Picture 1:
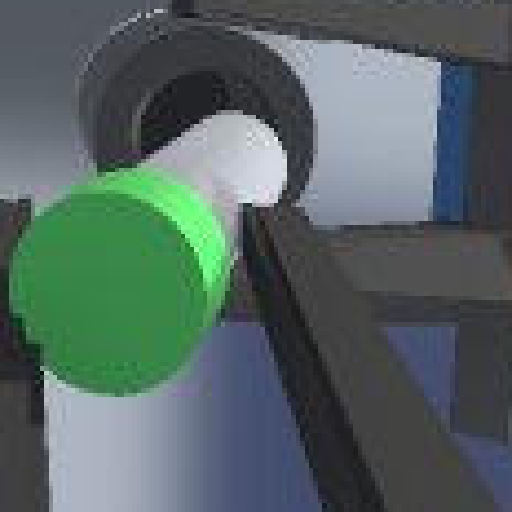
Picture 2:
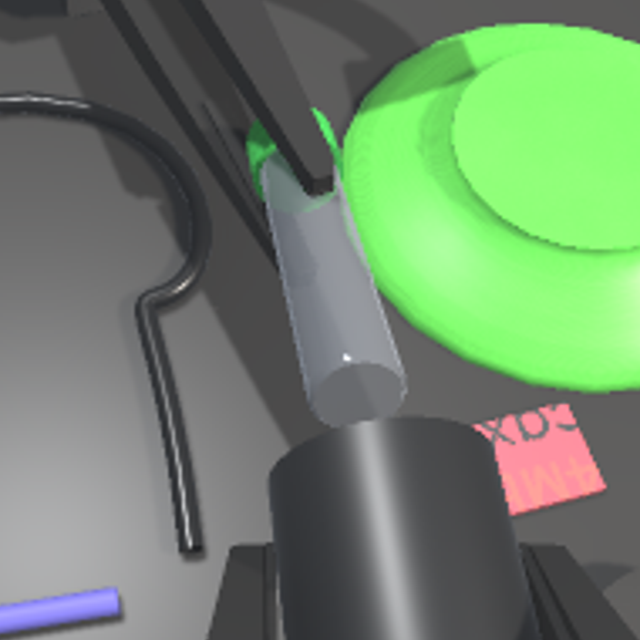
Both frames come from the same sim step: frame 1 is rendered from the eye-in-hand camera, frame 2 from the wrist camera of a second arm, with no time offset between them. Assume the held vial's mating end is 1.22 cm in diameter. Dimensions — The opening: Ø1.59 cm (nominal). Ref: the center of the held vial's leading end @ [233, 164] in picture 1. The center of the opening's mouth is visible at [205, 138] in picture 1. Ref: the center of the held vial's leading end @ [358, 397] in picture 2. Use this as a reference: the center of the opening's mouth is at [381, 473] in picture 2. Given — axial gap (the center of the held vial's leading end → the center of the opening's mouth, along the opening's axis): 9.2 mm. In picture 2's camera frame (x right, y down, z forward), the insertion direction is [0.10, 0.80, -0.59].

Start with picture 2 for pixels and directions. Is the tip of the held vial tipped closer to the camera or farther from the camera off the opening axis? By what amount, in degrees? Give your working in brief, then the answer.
Tip at [358, 397]
30 mm back along its center line: [320, 257]
If it were straight, that would be at [326, 206]
The difference has a component of 40.0 px farther from the camera
At about 4.37 px/mm, that's 40.0 / 4.37 = 9.2 mm
Its tail end leans asin(9.2 / 30) = 18° that way, so its tip points closer to the camera
Answer: 18° closer
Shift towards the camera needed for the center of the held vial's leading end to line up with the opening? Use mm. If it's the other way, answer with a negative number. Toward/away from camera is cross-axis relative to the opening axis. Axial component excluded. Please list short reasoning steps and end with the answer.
Picture 2: tip at [358, 397], opening at [381, 473]
Picture 1: tip at [233, 164], opening at [205, 138]
Let g be the gap along the axis, d the offset away from picture 2's camera, and s the offset to the right in picture 2
s ≈ -1.1 mm
In picture 2 it looks 9.2 mm out along the axis: 0.91 g - 0.42 d = 9.2
In picture 1 it looks 4.3 mm out along the axis: 0.21 g - 0.86 d - 0.47 s = 4.3
Solving: g = 9.1 mm, d = -2.2 mm
Answer: -2.2
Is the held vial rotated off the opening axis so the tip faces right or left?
right
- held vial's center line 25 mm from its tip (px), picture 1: [196, 201]
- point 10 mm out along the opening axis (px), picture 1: [219, 151]
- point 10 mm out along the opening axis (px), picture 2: [368, 398]
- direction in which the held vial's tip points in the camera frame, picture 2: [0.11, 0.57, -0.81]
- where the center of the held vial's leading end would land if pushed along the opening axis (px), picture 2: [370, 466]
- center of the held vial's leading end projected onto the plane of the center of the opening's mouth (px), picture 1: [220, 152]
